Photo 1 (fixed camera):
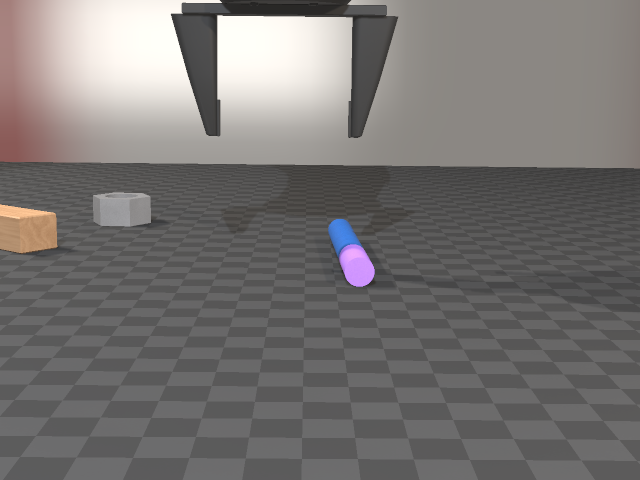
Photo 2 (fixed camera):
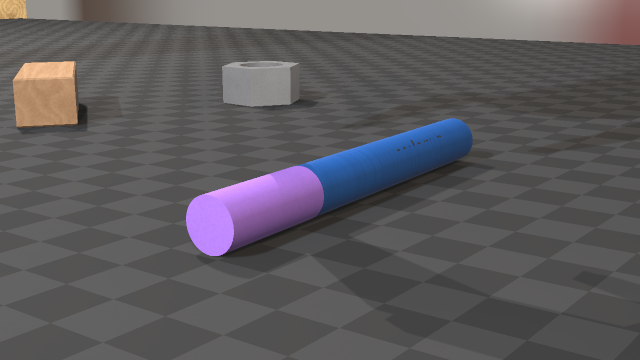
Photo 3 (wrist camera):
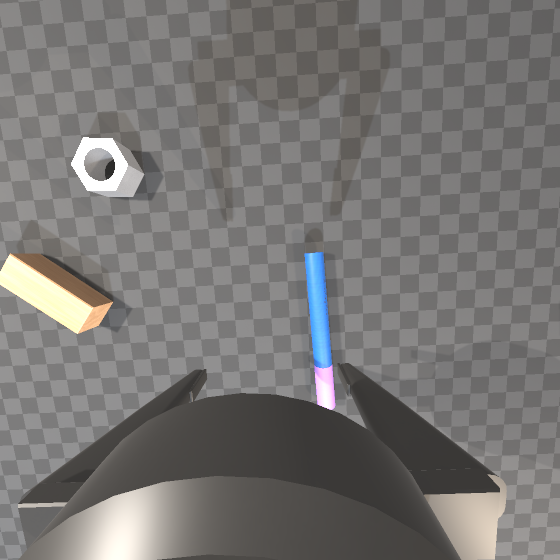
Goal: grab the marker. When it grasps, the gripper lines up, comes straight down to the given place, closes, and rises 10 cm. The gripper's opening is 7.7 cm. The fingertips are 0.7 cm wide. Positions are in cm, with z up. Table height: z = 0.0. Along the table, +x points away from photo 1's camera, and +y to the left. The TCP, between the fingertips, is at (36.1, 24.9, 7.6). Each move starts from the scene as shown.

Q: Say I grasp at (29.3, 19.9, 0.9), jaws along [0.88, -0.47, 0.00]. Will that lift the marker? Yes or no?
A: No

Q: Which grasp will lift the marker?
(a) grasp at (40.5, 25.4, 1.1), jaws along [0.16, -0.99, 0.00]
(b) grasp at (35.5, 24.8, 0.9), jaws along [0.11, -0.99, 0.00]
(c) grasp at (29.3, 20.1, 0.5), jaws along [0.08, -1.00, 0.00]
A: (c)

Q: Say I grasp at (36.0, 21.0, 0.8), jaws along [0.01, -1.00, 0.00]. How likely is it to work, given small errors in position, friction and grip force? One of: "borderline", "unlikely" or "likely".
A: likely

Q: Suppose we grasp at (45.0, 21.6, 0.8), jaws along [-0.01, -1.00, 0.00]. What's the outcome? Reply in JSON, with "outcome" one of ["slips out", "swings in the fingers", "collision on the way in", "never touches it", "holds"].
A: {"outcome": "never touches it"}

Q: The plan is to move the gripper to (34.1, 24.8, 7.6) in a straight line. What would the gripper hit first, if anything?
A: Nothing

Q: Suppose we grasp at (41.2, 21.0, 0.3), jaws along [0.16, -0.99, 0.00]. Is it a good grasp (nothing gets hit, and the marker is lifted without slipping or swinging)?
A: Yes

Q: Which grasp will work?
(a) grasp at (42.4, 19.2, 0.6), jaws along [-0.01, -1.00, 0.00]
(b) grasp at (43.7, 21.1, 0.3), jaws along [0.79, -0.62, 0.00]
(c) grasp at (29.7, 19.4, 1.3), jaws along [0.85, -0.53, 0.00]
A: (a)
